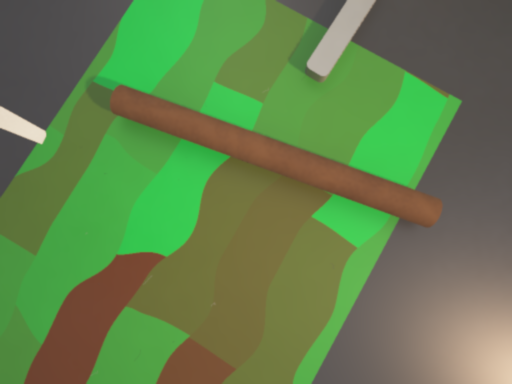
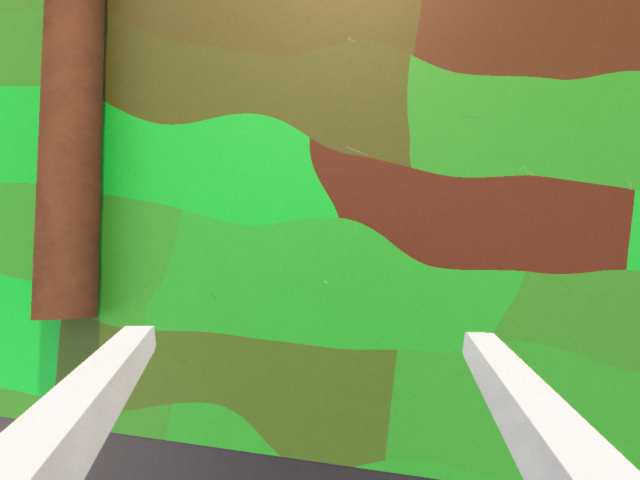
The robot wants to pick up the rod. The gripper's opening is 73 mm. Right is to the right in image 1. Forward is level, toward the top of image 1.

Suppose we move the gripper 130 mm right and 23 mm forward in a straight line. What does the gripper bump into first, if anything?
Nothing
